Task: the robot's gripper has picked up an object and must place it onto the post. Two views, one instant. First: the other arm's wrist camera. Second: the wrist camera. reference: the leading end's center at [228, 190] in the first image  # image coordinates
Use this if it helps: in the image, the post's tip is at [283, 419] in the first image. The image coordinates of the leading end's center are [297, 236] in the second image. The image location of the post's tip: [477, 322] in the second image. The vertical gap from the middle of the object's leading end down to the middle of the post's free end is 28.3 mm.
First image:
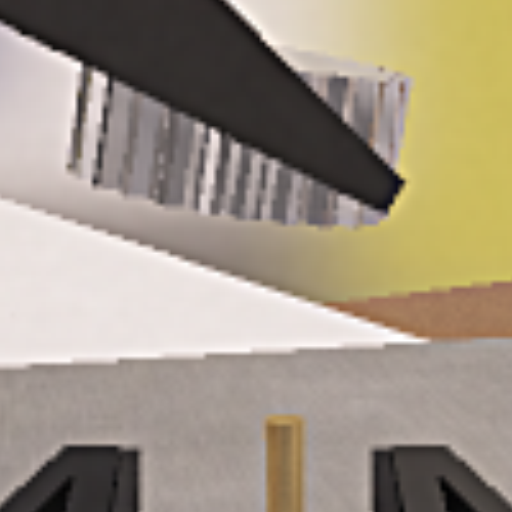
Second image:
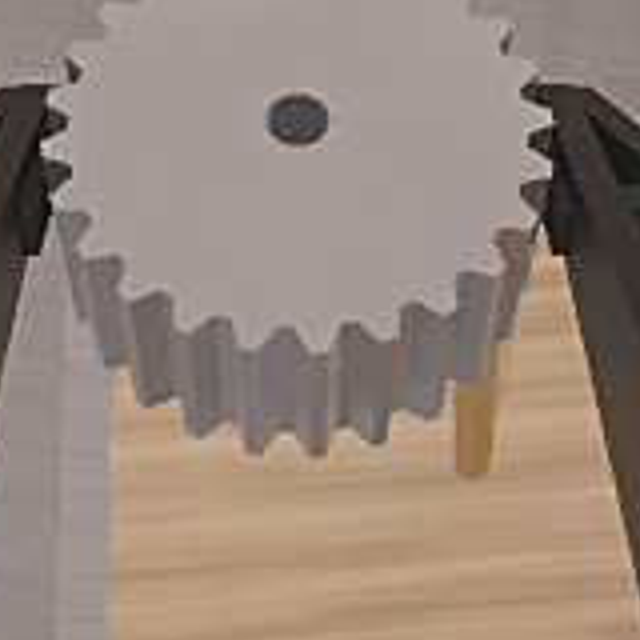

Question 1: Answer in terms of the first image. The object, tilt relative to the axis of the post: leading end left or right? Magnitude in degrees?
left, 11°

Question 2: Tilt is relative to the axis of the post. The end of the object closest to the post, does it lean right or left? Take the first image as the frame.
It leans left.

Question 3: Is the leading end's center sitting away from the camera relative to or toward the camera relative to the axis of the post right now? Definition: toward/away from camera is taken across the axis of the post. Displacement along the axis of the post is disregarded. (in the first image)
away

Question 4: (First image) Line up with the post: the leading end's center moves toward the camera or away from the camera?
toward

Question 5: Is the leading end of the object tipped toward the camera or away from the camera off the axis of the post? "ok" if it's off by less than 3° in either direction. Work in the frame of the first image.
ok

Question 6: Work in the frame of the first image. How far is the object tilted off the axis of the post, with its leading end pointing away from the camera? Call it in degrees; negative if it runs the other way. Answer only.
1

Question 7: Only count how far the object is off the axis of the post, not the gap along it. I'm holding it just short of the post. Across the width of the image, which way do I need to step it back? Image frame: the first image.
To the right.

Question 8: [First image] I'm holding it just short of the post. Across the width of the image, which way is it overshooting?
To the left.
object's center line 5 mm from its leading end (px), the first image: [234, 155]
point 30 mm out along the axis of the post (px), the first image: [278, 192]
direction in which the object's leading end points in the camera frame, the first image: [-0.16, 0.96, 0.21]
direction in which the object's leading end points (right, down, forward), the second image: [0.00, 0.66, 0.75]
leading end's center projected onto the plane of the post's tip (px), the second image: [318, 332]
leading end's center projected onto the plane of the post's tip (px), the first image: [234, 390]
